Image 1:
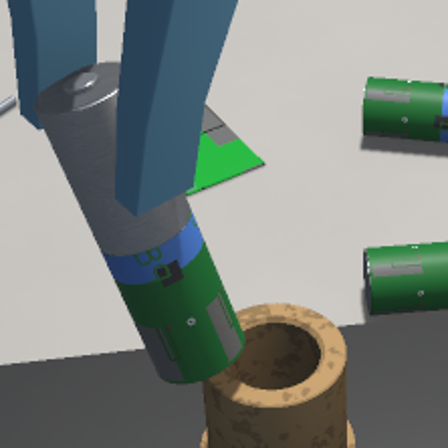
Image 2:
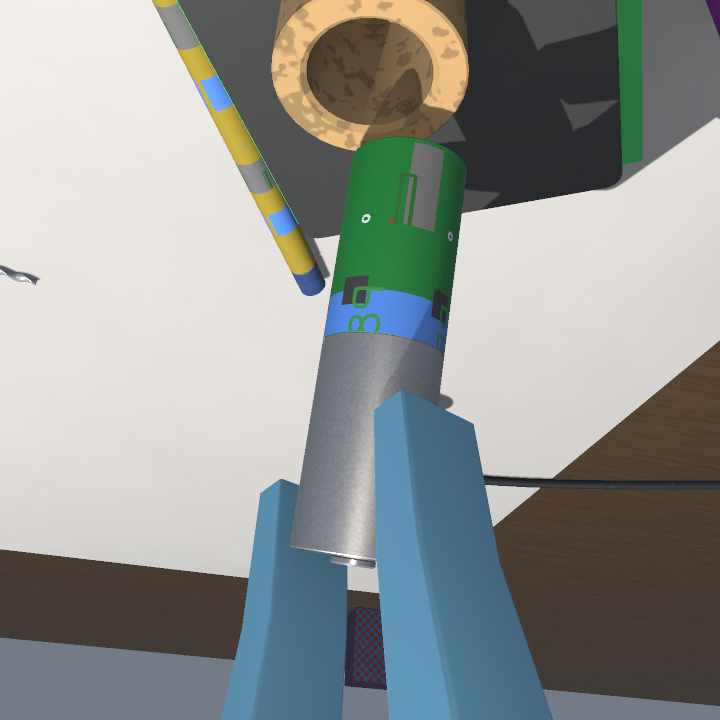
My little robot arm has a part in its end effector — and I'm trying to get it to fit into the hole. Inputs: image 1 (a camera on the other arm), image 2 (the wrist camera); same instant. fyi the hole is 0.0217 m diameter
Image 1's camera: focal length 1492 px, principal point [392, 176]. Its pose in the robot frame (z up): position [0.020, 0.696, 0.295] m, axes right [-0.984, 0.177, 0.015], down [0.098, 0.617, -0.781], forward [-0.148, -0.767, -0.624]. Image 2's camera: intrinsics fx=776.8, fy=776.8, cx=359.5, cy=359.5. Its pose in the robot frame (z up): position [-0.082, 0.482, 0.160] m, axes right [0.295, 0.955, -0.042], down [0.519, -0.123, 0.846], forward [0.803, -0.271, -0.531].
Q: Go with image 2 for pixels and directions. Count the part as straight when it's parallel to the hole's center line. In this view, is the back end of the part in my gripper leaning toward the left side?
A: Yes
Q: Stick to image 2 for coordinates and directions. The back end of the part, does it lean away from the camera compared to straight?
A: Yes
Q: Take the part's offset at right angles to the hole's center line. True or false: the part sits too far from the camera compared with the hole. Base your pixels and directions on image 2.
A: True
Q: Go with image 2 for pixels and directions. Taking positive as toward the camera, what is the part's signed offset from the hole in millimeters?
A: -14.9 mm
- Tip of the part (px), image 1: [201, 354]
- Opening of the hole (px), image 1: [273, 352]
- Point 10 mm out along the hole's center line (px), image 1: [272, 320]
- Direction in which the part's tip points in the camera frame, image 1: [0.28, 0.83, 0.48]
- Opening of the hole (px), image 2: [369, 79]
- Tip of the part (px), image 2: [409, 165]
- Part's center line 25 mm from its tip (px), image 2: [391, 294]
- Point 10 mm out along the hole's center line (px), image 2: [367, 119]
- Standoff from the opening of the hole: 4.8 mm
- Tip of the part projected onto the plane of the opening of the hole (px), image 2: [409, 147]
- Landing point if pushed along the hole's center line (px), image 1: [202, 369]
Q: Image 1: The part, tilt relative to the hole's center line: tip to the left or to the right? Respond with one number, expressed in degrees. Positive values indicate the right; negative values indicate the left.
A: 16
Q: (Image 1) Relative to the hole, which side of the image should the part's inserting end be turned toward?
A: Left
